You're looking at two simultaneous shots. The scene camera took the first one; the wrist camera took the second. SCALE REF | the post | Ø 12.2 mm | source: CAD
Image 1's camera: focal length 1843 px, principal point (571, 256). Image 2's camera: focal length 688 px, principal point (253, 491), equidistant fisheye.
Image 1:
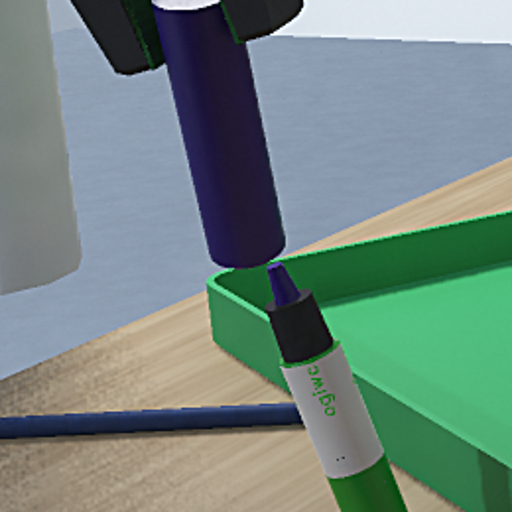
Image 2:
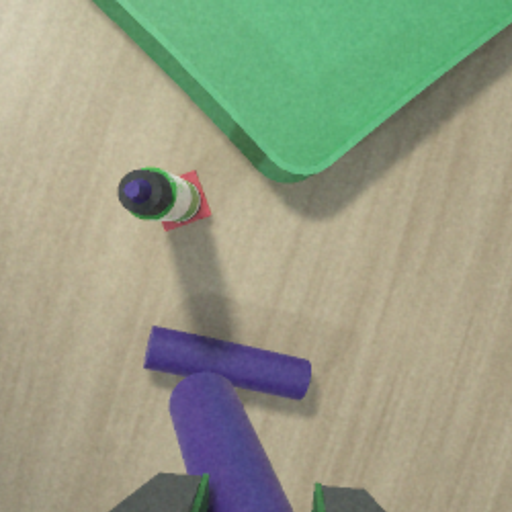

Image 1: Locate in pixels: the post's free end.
(274, 265)

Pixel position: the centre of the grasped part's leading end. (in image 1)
(247, 248)

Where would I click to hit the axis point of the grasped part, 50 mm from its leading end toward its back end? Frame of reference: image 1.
(198, 17)

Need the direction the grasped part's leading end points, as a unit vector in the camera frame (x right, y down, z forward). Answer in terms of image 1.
[0.08, 0.82, 0.56]

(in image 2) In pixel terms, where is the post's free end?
(131, 189)

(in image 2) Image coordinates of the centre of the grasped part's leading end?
(203, 402)

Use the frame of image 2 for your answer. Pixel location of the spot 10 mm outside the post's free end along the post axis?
(122, 187)

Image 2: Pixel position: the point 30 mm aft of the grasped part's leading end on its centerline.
(232, 480)

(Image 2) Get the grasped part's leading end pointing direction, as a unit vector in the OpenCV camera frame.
[-0.24, -0.57, 0.79]

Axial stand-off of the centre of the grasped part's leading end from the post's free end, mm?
18.2 mm

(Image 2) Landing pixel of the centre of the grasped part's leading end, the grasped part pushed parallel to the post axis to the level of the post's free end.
(211, 383)

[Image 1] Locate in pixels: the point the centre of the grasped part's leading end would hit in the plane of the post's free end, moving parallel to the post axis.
(282, 331)

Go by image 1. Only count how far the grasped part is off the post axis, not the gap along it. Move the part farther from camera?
Yes

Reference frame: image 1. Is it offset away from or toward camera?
Toward

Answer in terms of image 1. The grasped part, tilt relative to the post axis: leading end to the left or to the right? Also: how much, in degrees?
left, 9°

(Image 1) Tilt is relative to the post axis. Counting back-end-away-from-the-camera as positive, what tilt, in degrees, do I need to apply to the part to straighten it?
19 degrees

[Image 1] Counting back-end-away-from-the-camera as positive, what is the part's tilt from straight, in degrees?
-19 degrees
